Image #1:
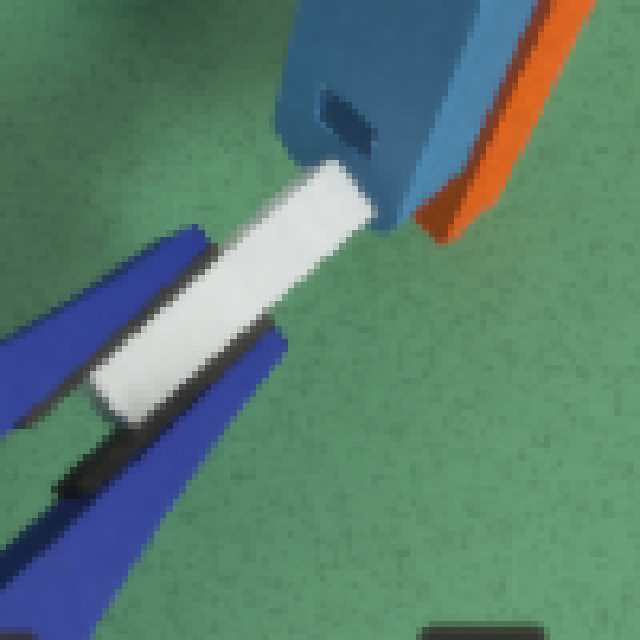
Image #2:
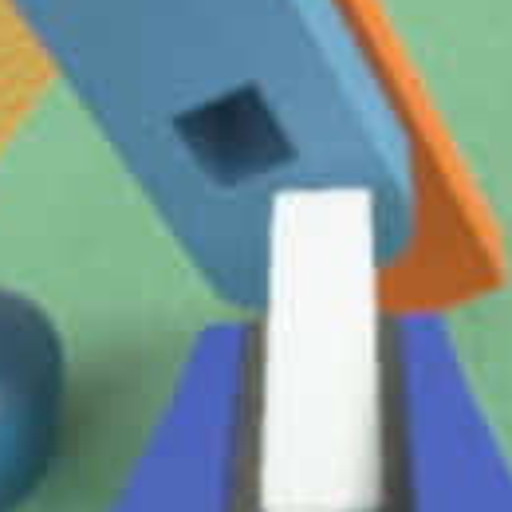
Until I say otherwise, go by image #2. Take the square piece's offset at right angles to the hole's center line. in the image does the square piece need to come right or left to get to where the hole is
left

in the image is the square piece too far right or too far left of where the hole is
too far right

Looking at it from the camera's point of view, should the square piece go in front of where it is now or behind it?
front

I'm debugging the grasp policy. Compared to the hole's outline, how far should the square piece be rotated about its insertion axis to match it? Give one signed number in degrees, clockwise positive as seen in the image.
-24°

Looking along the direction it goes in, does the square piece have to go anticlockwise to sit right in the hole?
Yes

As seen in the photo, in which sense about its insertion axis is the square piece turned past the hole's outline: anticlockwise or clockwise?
clockwise
